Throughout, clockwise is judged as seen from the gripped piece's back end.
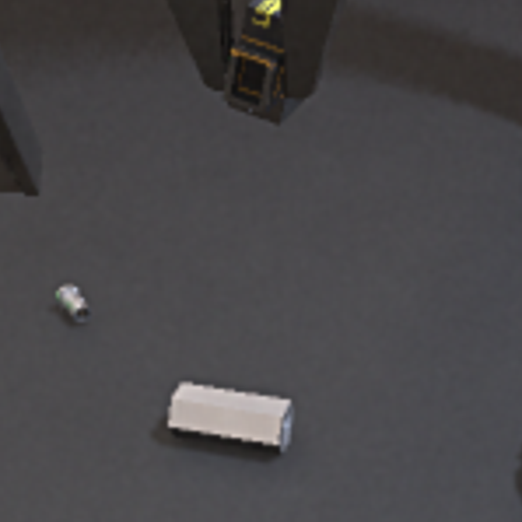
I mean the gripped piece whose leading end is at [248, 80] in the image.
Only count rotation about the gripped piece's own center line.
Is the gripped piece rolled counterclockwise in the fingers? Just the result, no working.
yes
